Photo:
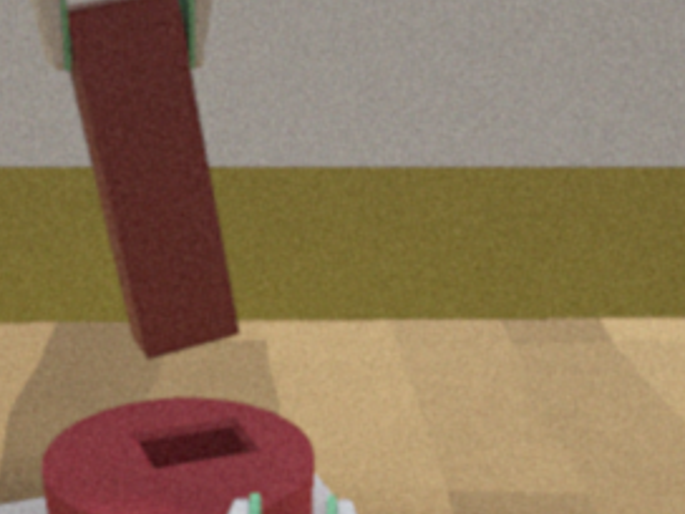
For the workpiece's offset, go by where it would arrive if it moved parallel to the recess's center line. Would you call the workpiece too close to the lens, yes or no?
Yes

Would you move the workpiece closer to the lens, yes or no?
No

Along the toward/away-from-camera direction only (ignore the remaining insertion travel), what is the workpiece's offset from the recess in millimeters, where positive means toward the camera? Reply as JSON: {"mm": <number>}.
{"mm": 5}

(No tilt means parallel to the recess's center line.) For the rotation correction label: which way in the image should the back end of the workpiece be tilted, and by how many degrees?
Right, 9°

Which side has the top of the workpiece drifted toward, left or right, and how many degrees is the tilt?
Left, 9°
